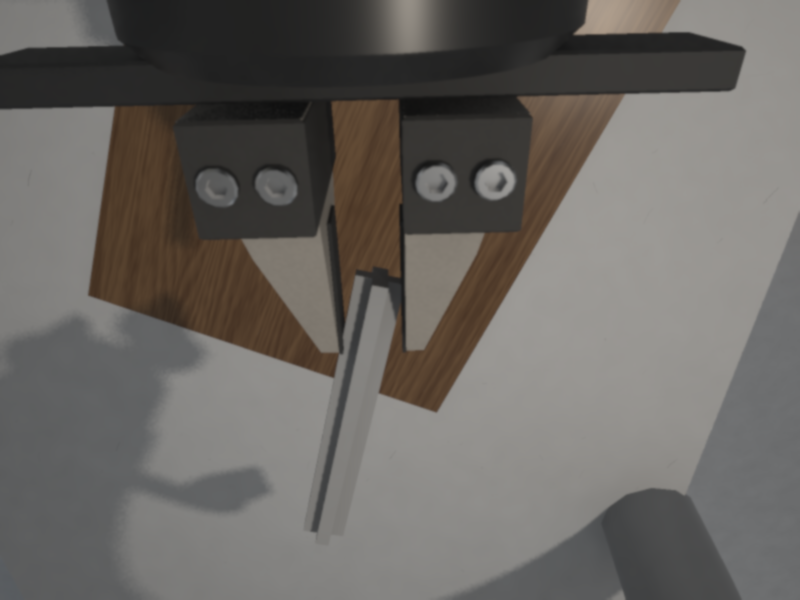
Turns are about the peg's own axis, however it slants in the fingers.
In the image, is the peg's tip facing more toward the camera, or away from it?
away
